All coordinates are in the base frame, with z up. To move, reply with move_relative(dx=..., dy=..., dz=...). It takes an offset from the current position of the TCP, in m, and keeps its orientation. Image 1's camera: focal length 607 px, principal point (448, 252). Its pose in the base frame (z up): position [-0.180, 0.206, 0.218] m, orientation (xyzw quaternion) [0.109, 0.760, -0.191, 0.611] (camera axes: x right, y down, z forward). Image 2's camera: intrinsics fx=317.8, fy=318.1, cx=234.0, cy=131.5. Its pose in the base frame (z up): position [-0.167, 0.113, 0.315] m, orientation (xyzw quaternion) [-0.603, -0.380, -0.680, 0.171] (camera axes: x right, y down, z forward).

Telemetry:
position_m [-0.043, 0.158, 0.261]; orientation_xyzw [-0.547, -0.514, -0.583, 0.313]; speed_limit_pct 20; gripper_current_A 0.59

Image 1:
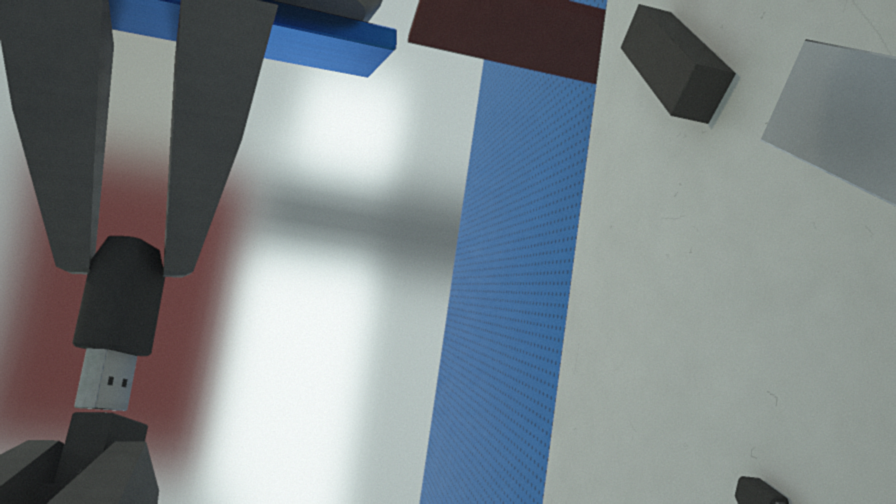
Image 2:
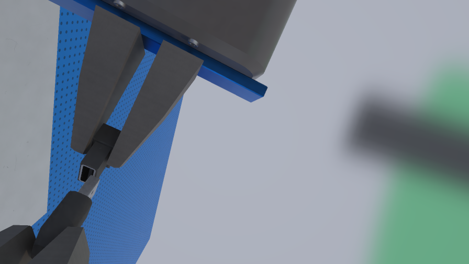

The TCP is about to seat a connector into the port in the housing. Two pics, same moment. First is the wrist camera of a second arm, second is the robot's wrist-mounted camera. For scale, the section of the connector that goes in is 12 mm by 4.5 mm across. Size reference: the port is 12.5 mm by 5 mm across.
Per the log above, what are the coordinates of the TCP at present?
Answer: [-0.043, 0.158, 0.261]
